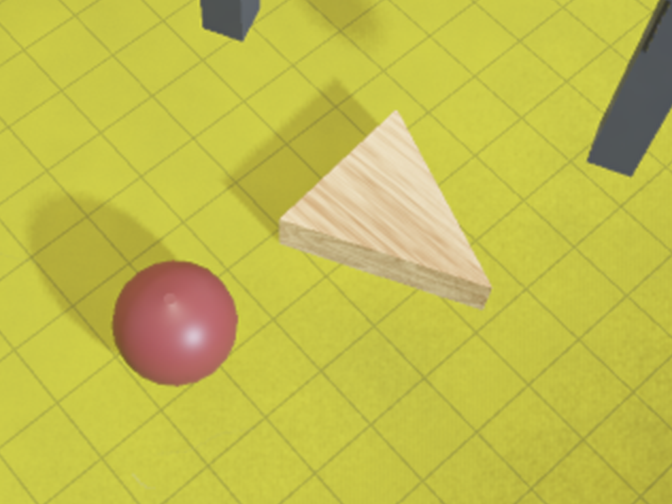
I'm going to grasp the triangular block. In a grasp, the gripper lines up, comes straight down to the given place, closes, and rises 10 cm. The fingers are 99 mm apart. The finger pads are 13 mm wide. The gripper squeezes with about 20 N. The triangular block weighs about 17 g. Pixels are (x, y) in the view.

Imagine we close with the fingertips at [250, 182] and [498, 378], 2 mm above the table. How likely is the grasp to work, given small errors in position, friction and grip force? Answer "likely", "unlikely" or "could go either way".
could go either way
